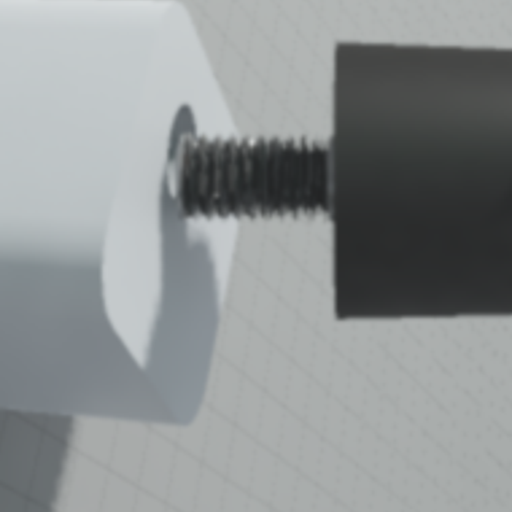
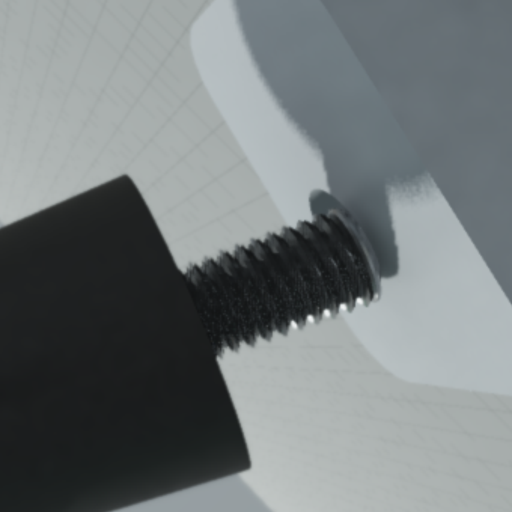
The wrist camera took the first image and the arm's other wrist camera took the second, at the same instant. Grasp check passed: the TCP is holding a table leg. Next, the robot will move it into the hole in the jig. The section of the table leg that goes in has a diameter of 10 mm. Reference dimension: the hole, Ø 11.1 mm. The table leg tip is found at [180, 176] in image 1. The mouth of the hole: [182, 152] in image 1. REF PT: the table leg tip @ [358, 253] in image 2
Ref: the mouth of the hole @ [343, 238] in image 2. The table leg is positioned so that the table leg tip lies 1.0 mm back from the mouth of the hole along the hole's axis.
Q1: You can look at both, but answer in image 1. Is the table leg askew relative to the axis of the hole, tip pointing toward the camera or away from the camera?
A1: Toward
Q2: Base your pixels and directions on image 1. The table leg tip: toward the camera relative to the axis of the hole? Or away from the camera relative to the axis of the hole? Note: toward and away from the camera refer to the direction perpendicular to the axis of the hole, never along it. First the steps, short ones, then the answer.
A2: Image 1: tip at [180, 176], hole at [182, 152]
Image 2: tip at [358, 253], hole at [343, 238]
Let g be the gap along the axis, d the offset away from image 1's camera, and s the offset downward in image 1
s ≈ 2.8 mm
In image 1 it looks -0.1 mm out along the axis: 0.95 g + 0.31 d = -0.1
In image 2 it looks 1.9 mm across the axis (down is positive): -0.93 d - 0.37 s = 1.9
Solving: g = 0.9 mm, d = -3.2 mm
Answer: Toward
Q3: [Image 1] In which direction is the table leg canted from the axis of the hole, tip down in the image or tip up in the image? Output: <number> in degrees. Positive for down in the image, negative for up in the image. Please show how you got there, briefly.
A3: Tip at [180, 176]
30 mm back along its center line: [451, 179]
If it were straight, that would be at [449, 192]
The difference has a component of 12.7 px up in the image
At about 9.41 px/mm, that's 12.7 / 9.41 = 1.3 mm
Its rear end leans asin(1.3 / 30) = 2° that way, so its tip points down in the image
Answer: 2
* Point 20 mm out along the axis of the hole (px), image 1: [355, 161]
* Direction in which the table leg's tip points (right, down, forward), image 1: [-1.00, 0.00, 0.07]
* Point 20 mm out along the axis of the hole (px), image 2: [166, 334]
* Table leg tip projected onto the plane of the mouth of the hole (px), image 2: [366, 248]
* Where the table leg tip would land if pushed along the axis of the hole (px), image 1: [172, 176]
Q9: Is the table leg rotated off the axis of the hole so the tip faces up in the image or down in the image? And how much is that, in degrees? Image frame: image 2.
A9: 8 degrees down
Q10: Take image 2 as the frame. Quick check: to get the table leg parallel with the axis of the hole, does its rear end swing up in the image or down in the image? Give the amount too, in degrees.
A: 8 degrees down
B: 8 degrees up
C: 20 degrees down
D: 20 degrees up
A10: A
